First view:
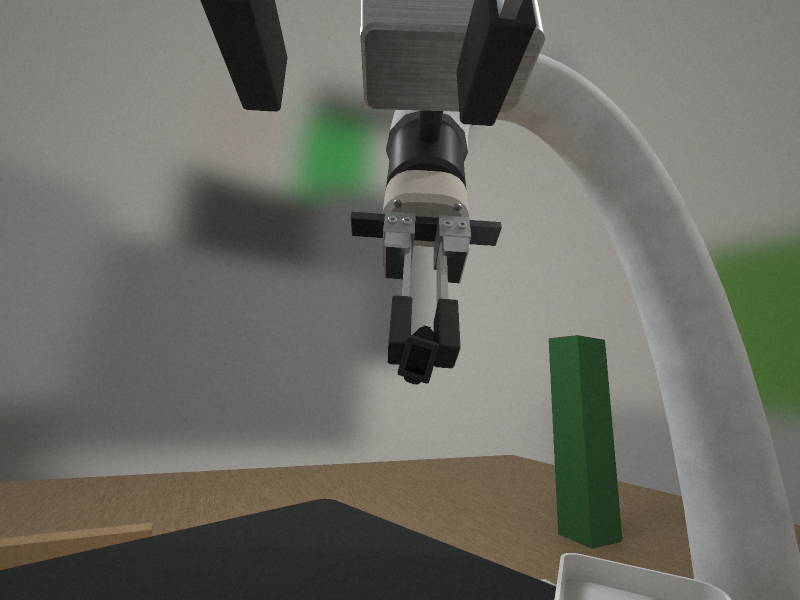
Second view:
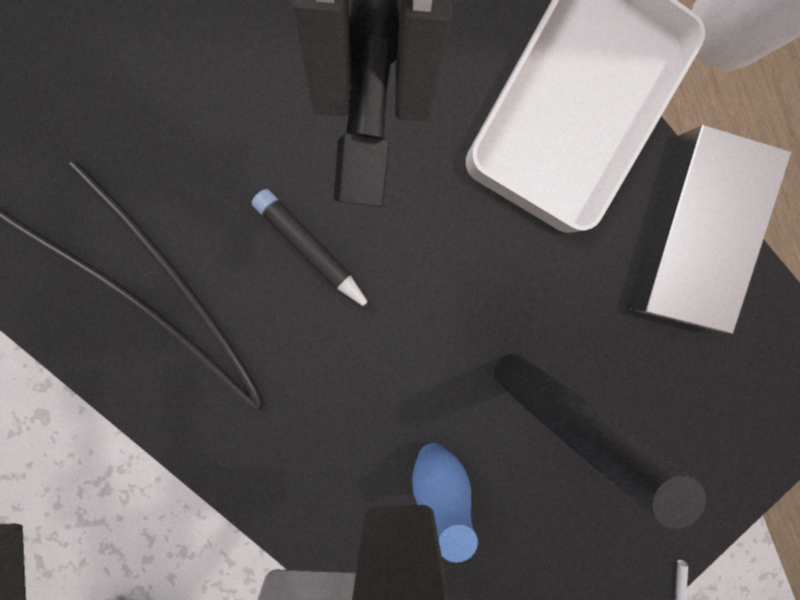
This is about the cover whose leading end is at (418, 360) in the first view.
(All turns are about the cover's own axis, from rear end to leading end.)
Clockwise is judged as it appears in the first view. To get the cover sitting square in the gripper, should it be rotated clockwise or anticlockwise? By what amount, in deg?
anticlockwise, 12 deg
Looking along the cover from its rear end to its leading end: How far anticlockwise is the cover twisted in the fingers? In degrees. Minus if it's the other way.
+12
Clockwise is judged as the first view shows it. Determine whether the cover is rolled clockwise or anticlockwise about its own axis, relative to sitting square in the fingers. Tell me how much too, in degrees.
clockwise, 12 deg
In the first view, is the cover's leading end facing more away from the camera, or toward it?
toward
